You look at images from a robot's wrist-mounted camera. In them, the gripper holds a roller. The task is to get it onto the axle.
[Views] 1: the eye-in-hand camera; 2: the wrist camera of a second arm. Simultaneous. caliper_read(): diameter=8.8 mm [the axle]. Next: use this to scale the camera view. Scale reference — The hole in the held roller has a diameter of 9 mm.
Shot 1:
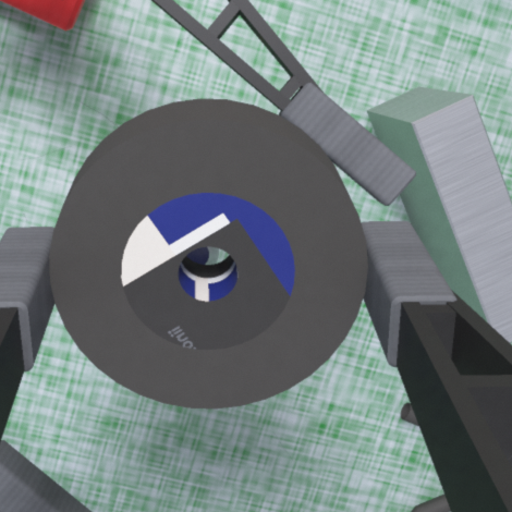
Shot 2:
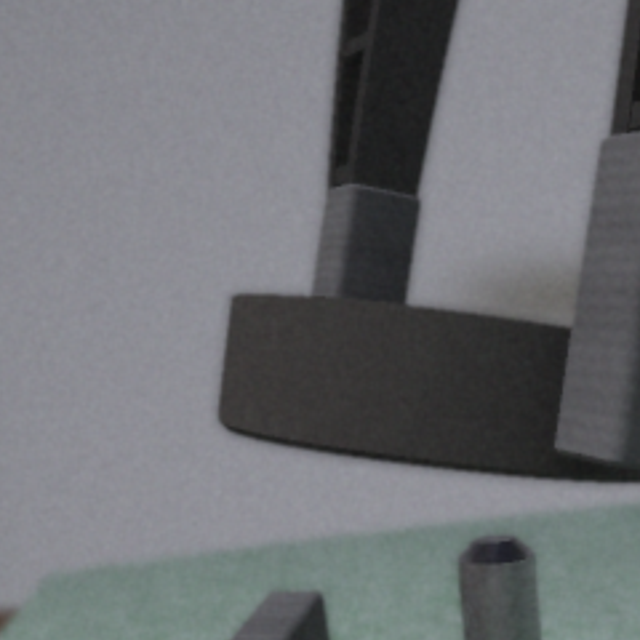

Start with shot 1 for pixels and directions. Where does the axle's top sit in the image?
[195, 254]

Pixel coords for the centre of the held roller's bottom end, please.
[207, 239]

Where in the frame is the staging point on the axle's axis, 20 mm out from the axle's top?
[206, 286]

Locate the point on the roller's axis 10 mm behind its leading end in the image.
[207, 265]

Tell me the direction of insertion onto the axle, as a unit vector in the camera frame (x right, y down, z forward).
[-0.08, -0.21, 0.97]

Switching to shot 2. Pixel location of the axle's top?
[495, 538]

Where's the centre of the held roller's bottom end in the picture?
[442, 447]

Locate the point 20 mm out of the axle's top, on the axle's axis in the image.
[483, 353]

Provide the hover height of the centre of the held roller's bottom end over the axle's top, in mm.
10.4

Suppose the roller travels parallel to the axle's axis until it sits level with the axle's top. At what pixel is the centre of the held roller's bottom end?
[449, 544]

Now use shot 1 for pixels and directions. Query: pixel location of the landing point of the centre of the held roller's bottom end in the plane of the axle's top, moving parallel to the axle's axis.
[201, 226]

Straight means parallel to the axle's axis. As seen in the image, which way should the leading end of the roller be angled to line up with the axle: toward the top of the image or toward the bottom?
bottom

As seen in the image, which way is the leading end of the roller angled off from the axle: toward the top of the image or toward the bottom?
top

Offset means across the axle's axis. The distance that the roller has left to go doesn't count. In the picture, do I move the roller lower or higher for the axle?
Move it lower in the picture.

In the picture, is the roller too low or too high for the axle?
It's too high in the picture.

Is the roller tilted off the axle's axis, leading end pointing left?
no

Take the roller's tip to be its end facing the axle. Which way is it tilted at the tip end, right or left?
right

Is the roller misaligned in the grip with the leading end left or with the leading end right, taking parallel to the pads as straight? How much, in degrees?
0 degrees
